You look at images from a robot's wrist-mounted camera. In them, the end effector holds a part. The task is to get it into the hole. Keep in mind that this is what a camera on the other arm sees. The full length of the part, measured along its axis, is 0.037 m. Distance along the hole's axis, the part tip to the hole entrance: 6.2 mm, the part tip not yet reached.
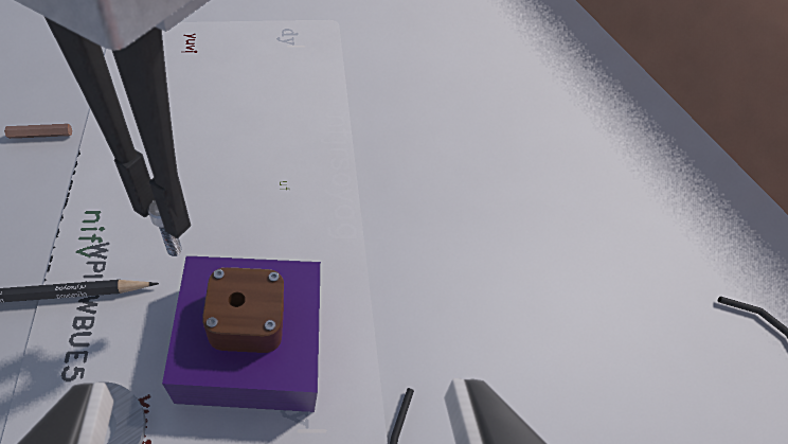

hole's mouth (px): (236, 299)
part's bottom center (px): (174, 250)
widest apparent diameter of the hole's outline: 17 px
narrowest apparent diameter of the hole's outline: 15 px
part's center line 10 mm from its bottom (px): (171, 239)
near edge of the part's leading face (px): (176, 256)
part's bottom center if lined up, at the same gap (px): (235, 293)
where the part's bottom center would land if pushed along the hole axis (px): (176, 257)
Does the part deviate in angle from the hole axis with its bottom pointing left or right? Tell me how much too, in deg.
0 deg
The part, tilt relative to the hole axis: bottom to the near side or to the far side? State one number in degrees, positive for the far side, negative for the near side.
0
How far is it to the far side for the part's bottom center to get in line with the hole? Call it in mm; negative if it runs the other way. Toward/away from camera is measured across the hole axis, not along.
-35
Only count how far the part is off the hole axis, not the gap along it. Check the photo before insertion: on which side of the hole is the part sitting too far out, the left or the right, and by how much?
The left, 25 mm
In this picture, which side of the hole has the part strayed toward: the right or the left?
It has strayed toward the left.
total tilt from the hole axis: 0 deg
